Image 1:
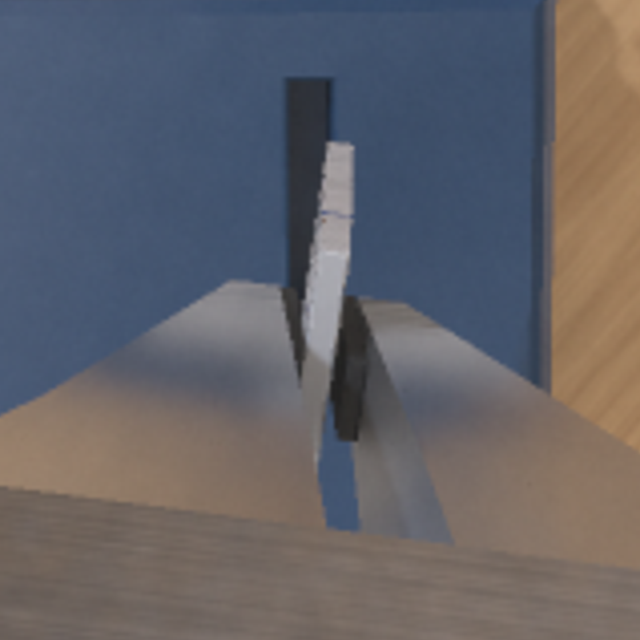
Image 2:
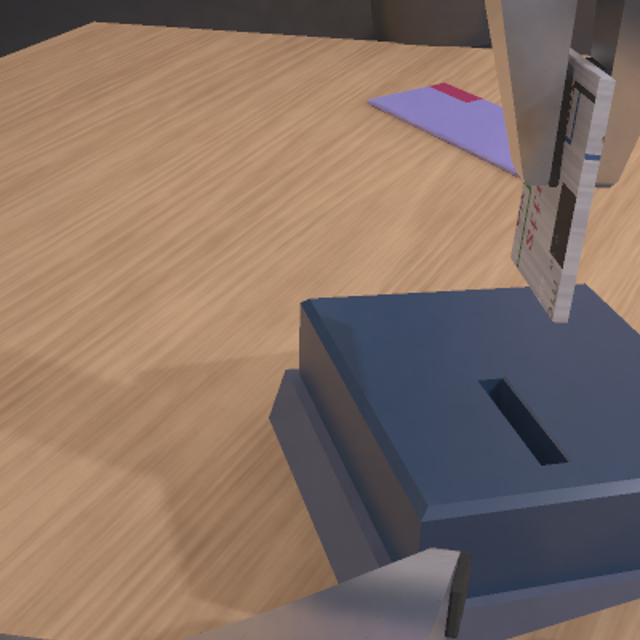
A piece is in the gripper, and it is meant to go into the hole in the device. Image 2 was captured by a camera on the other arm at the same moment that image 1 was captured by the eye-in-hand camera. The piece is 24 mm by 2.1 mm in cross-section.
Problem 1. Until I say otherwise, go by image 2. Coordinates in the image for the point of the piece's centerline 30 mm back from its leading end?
[576, 73]
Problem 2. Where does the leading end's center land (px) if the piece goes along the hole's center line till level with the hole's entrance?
[521, 416]
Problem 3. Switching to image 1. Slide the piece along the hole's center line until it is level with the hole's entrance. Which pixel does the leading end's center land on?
[310, 219]
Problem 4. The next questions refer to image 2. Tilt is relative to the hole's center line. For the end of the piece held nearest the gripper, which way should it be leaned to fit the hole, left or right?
left
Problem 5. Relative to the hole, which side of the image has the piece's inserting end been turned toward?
Left
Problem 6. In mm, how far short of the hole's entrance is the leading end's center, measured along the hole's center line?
20.6 mm
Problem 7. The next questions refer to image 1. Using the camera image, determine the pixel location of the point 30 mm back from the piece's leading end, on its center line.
[310, 409]
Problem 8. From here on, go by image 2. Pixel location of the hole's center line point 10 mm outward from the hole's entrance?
[528, 357]
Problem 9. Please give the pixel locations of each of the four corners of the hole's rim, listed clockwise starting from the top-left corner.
[477, 378], [502, 376], [569, 460], [542, 464]
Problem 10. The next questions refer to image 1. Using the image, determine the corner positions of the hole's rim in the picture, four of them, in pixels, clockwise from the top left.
[287, 81], [332, 81], [334, 349], [289, 349]
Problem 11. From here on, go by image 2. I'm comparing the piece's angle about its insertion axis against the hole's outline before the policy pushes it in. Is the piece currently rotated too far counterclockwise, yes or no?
No.
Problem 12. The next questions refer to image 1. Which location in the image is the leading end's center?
[320, 279]
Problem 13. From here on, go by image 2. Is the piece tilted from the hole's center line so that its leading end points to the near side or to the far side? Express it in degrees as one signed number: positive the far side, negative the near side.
-3
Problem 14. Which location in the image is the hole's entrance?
[521, 417]
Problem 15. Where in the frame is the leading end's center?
[537, 289]
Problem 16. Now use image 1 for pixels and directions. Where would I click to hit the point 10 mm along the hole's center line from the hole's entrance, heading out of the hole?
[315, 244]
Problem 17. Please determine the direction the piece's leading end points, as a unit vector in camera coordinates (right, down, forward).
[0.07, -0.19, 0.98]
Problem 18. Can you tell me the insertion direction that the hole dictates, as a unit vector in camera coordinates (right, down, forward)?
[0.00, -0.17, 0.99]
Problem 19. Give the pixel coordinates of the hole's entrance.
[311, 216]
